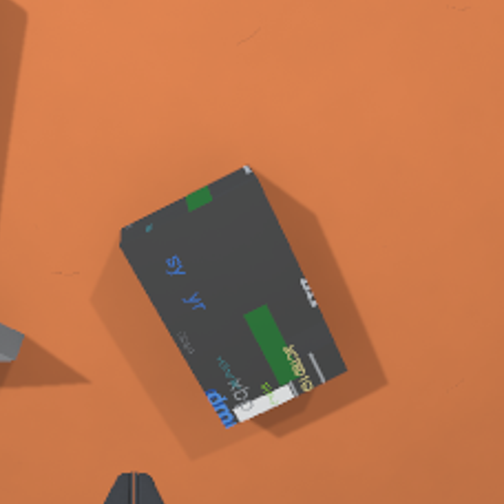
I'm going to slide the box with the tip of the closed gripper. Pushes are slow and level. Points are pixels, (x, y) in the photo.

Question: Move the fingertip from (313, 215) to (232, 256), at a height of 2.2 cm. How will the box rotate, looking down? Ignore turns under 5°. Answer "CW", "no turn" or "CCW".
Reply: CCW
